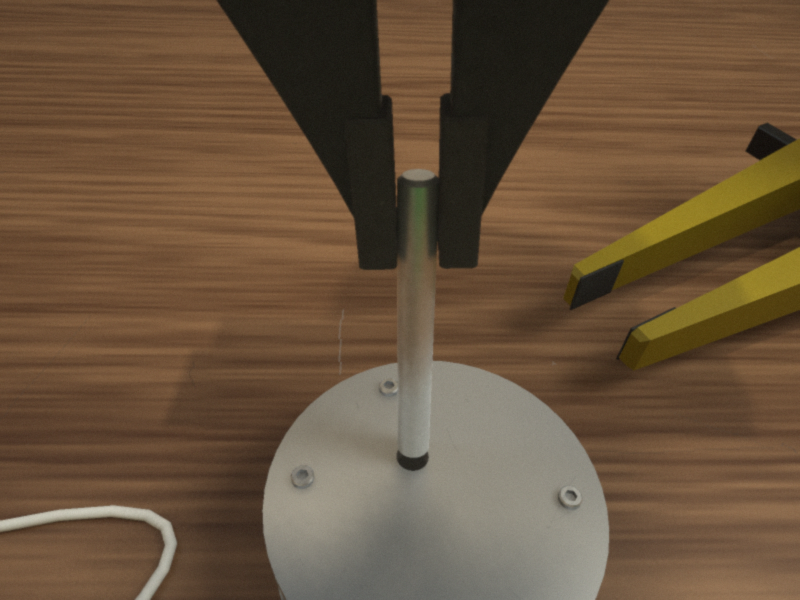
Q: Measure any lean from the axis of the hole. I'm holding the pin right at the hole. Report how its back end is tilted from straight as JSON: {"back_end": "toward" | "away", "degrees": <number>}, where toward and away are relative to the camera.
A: {"back_end": "away", "degrees": 10}

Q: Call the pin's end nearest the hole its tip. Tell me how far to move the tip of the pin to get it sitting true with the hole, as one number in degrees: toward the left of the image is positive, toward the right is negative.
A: 3°

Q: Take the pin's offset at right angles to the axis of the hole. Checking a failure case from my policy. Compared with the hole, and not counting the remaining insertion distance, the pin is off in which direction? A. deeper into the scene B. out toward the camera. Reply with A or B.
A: A

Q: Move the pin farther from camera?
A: No

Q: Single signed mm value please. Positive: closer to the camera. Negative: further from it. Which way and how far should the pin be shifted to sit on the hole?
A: 0.7
